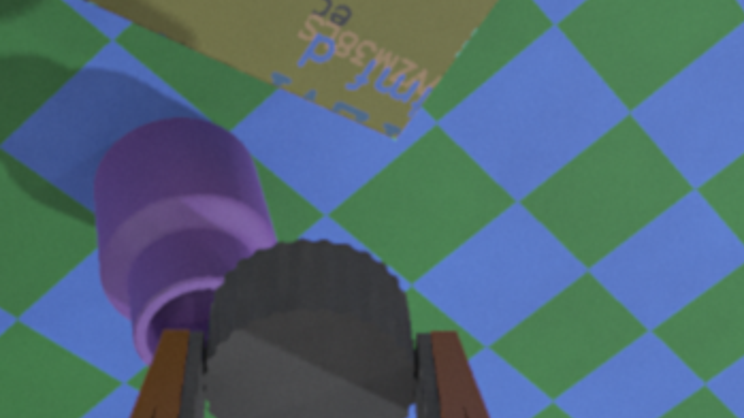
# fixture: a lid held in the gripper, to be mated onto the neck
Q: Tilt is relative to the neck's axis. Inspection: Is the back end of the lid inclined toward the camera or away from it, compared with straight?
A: The back end is inclined 2° toward the camera.
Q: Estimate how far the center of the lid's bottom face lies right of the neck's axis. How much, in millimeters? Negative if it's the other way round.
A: 18
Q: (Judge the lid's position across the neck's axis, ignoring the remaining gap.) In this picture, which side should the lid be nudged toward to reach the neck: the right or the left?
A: It should be nudged toward the left.
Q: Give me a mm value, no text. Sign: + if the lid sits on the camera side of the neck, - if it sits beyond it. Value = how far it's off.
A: 20
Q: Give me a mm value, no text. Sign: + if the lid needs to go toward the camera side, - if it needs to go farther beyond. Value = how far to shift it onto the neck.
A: -20
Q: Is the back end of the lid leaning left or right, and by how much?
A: Left, 12°
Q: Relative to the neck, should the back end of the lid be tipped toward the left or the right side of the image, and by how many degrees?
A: Toward the right side, 12 degrees
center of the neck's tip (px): (202, 331)
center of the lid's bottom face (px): (310, 316)
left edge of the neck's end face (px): (137, 348)
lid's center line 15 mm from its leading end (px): (310, 388)
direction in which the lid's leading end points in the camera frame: [0.00, -0.55, 0.84]
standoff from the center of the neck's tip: 23 mm
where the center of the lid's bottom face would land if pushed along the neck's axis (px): (282, 225)
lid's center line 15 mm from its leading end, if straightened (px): (331, 387)
